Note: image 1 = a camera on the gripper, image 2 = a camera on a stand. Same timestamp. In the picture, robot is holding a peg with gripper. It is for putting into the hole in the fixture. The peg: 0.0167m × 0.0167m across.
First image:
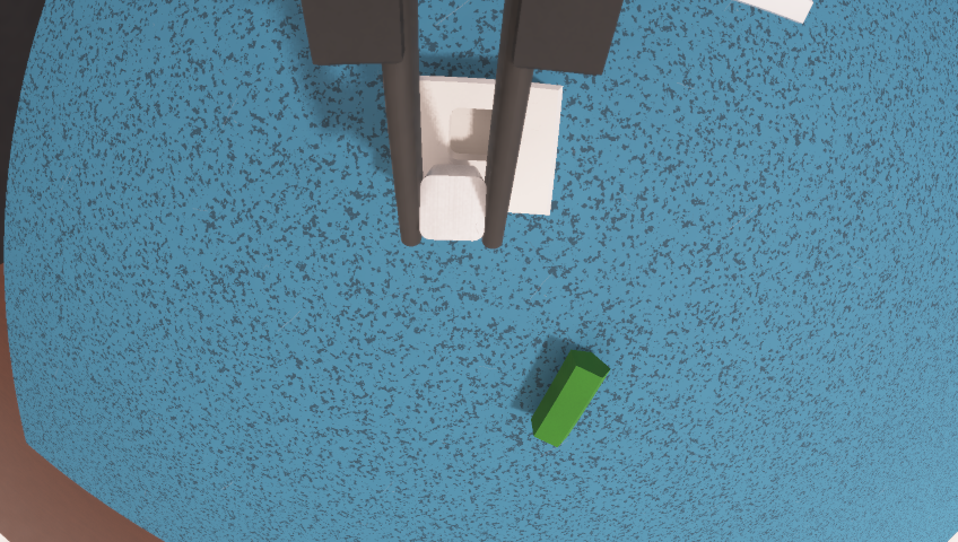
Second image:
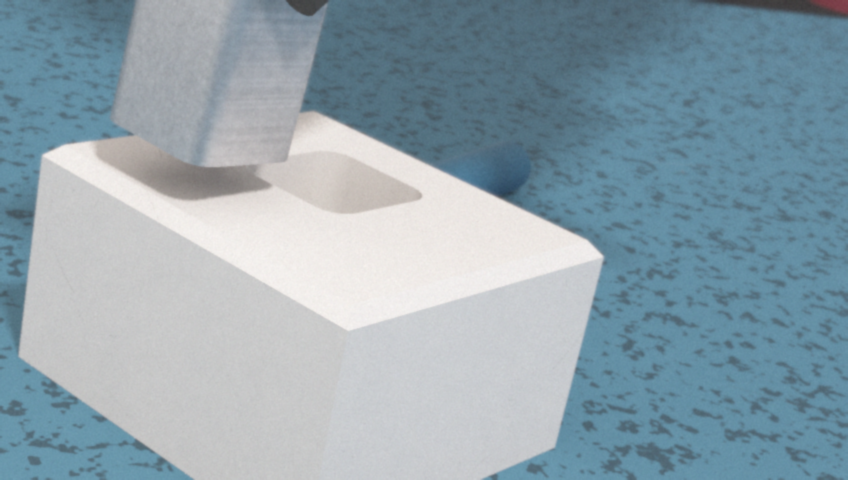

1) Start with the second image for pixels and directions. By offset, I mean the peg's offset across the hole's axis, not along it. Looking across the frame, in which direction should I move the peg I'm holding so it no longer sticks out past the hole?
To the right.
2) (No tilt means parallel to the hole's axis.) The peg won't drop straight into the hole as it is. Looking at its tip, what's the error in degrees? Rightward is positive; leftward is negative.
-4.3°
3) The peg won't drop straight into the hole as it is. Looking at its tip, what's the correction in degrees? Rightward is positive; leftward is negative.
+4.3°
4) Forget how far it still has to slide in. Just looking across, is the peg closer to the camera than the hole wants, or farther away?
closer
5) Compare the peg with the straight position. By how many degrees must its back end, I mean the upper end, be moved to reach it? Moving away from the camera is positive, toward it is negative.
-2.5°
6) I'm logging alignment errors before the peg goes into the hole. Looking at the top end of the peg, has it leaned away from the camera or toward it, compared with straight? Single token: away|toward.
away
